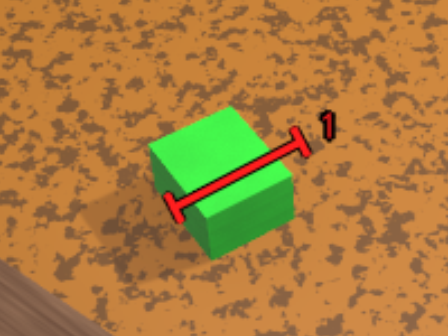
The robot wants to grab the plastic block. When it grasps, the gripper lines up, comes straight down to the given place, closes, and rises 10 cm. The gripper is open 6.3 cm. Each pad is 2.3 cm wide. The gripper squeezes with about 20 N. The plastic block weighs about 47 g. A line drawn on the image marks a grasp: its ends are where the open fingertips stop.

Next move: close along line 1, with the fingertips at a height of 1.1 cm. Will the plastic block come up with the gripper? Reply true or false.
true
